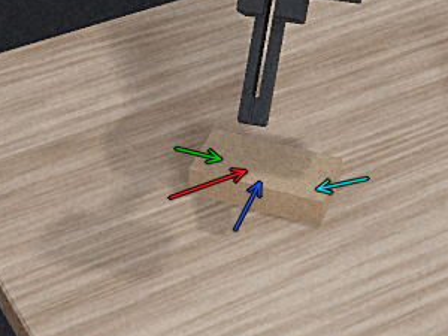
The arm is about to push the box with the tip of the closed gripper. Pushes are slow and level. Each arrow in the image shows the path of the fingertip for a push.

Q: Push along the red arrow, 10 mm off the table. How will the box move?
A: It slides, and turns clockwise by about 40° (seen from above).
